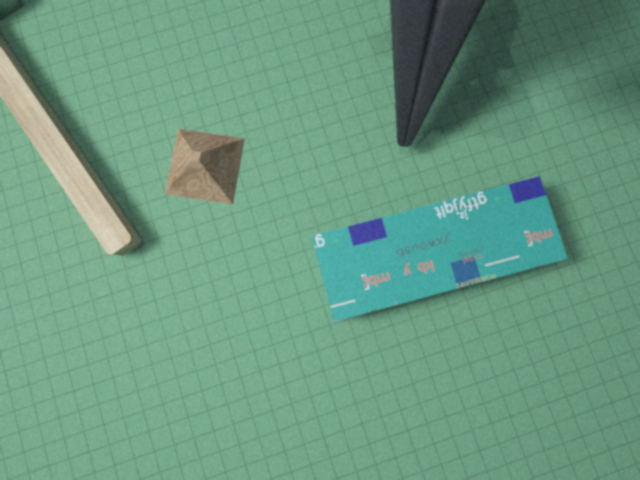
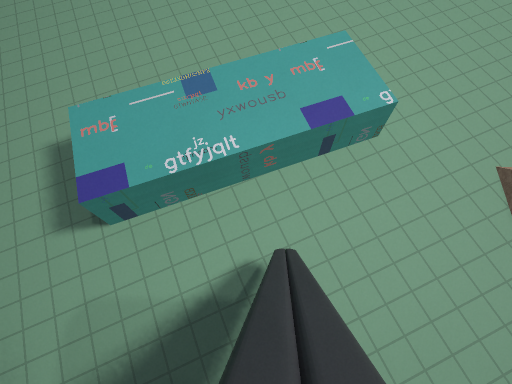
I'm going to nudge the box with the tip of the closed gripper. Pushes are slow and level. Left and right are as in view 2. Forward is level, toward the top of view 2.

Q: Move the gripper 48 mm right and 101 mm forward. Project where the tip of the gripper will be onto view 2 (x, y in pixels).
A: [358, 83]

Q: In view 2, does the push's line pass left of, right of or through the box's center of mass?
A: Right of it

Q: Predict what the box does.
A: It slides, and turns counterclockwise by about 15° (seen from above).

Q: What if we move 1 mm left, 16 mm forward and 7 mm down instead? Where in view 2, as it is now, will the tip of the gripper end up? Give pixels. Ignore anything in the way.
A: [279, 224]

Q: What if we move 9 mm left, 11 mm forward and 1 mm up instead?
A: [265, 229]

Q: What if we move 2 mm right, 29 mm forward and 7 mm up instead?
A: [287, 187]

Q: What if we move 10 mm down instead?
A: [283, 257]

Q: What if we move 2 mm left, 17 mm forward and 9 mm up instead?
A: [279, 211]

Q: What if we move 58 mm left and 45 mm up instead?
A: [111, 219]
